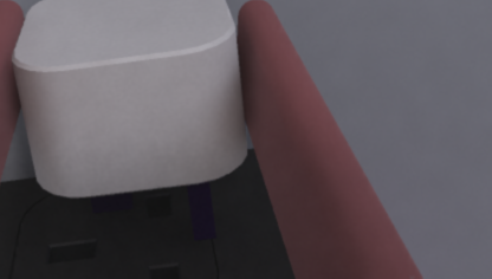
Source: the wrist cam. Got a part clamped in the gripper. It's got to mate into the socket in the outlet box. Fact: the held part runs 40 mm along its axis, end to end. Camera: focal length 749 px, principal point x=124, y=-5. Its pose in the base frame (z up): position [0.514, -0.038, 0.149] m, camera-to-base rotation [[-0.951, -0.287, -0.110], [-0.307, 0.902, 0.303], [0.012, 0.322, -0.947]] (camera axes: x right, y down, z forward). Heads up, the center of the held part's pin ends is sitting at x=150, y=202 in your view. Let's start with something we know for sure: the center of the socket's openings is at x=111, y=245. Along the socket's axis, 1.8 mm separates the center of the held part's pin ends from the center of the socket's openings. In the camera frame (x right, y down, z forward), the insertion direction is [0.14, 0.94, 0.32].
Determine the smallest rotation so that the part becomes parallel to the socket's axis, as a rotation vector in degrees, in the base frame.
[0, 0, 0]

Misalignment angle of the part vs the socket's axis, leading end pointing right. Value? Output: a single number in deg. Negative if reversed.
0.0

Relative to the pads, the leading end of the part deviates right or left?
right
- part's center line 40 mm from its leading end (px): x=122, y=16

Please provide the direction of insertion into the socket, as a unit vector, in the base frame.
[-0.44, 0.90, 0.00]
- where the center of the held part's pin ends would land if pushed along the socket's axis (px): x=152, y=210

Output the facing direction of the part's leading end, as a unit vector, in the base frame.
[-0.44, 0.90, 0.00]

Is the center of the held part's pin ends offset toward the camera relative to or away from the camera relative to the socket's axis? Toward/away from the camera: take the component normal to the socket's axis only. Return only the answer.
away

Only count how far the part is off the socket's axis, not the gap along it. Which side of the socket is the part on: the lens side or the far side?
the far side
